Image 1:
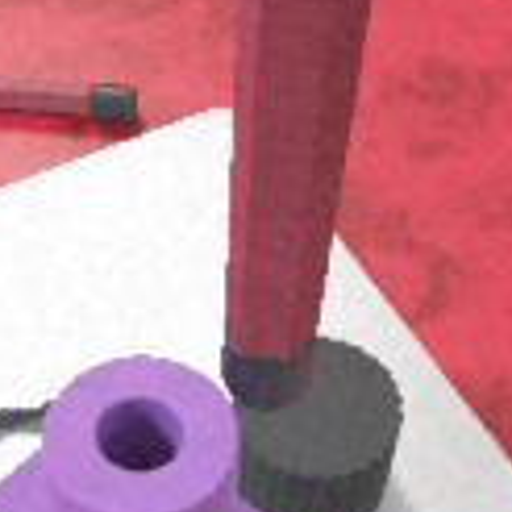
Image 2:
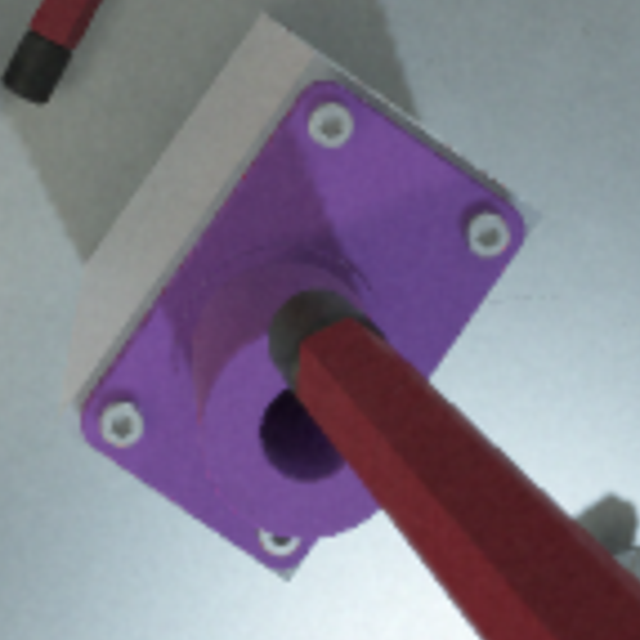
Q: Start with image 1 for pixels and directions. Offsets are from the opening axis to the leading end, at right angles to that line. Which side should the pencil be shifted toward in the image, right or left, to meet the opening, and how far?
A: Left, 15.5 mm
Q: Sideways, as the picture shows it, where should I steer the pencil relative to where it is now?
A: Further left
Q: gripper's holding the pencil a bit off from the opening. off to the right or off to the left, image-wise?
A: to the right
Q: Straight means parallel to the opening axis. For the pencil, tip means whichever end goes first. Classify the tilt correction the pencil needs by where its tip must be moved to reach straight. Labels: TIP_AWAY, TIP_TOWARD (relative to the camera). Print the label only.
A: TIP_TOWARD
